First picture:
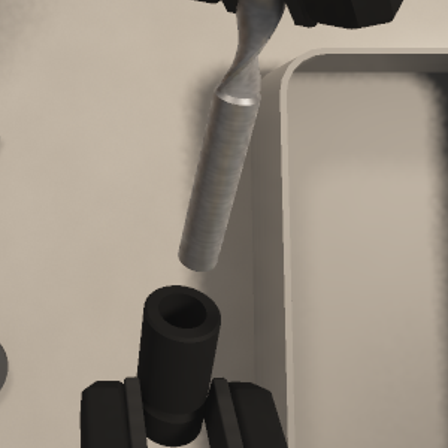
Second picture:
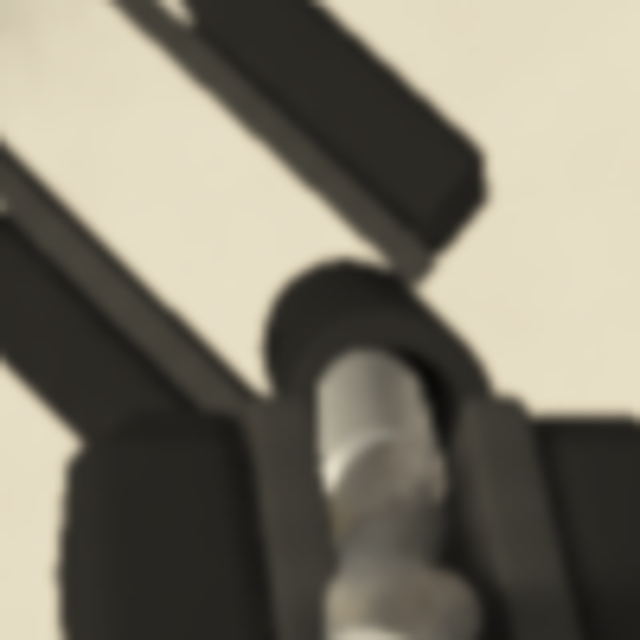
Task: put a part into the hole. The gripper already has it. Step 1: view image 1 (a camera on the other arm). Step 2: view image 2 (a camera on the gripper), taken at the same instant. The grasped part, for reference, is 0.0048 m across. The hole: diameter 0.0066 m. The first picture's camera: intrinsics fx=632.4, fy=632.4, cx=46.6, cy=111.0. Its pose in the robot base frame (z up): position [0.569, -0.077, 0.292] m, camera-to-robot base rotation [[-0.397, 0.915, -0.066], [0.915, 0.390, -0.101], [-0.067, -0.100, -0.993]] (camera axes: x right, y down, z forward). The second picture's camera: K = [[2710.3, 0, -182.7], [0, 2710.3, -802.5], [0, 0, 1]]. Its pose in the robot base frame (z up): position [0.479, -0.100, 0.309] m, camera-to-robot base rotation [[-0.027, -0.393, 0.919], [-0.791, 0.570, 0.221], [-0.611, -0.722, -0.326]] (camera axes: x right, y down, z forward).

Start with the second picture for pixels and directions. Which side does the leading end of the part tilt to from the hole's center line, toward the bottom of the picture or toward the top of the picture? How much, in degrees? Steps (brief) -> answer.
Leading end at (370, 404)
30 mm back along its center line: (388, 524)
If it were straight, that would be at (461, 542)
The difference has a component of 15.8 px toward the top of the picture
At about 30.06 px/mm, that's 15.8 / 30.06 = 0.5 mm
Its rear end leans asin(0.5 / 30) = 1° that way, so its leading end points toward the bottom of the picture
Answer: down, 1°

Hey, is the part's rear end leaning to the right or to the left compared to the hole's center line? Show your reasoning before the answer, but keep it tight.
Leading end at (370, 404)
30 mm back along its center line: (388, 524)
If it were straight, that would be at (461, 542)
The difference has a component of 71.8 px to the left
At about 27.85 px/mm, that's 71.8 / 27.85 = 2.6 mm
Its rear end leans asin(2.6 / 30) = 5° that way, so its leading end points to the right
Answer: left

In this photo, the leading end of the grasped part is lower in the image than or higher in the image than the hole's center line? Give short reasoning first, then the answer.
Leading end at (370, 404), hole at (395, 417)
Gap along the axis ≈ 12.0 mm
Pushed straight in, it lands at (345, 365)
Its miss has a component of 51.1 px toward the top of the picture
Scale that way ≈ 21.17 px/mm
Offset = 51.1 / 21.17 = 2.4 mm
Answer: higher

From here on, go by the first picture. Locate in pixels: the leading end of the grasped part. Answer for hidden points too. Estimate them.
(196, 260)

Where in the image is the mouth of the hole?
(182, 310)

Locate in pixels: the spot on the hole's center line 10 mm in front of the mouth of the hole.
(190, 254)

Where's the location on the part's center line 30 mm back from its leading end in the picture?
(249, 43)

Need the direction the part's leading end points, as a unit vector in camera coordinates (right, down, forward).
[-0.05, 0.84, 0.53]

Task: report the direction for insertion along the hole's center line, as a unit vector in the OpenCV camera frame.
[0.00, 0.88, 0.47]

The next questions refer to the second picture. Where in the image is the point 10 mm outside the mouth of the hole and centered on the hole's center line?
(420, 453)

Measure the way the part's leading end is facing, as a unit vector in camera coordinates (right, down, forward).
[0.17, 0.27, 0.95]

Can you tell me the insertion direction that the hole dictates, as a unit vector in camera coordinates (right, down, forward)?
[0.09, 0.26, 0.96]

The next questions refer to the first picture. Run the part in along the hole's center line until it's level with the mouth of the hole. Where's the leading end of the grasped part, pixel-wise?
(186, 329)

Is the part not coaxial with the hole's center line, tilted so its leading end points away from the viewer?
yes

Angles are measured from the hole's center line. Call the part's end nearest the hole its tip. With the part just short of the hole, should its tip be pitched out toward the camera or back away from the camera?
Out toward the camera
